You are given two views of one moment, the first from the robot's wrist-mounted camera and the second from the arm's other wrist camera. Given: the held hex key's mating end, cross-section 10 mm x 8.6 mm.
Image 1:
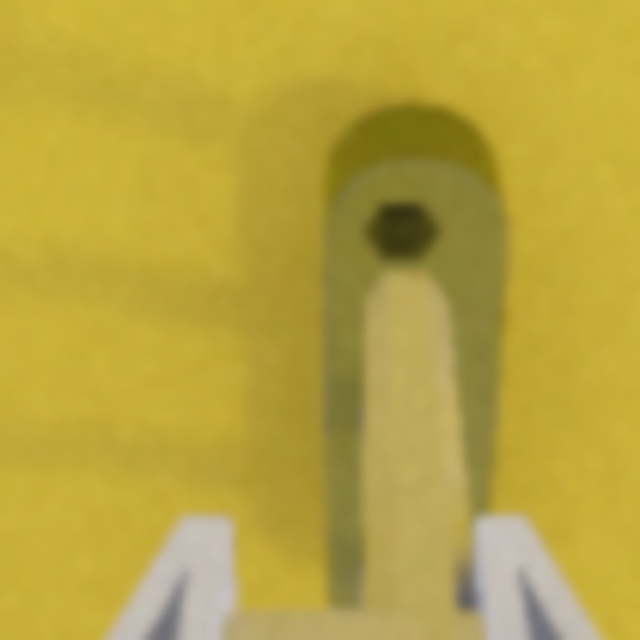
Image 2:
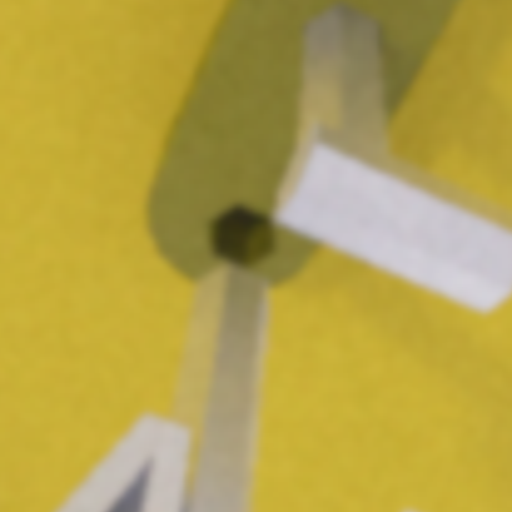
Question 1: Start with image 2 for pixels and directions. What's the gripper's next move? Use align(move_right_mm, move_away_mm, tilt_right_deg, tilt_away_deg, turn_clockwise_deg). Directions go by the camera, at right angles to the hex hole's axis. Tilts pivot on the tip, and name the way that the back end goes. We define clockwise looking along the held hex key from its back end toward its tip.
align(0.1, -0.2, 0, 0, 0)
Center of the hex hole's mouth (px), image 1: (402, 232)
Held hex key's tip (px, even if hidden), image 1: (406, 299)
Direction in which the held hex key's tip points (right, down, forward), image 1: [0.00, -0.46, 0.89]
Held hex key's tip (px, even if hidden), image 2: (233, 293)
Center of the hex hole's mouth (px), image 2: (242, 236)
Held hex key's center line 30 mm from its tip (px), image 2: (211, 445)
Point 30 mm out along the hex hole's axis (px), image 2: (223, 365)
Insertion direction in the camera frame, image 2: [0.02, -0.58, 0.82]
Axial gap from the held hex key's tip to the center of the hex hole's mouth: 14 mm
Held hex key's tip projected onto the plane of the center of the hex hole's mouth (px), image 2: (241, 238)
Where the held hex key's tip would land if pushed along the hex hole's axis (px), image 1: (402, 231)
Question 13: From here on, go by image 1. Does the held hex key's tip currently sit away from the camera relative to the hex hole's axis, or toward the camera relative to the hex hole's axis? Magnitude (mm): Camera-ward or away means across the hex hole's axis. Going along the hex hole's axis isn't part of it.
0 mm
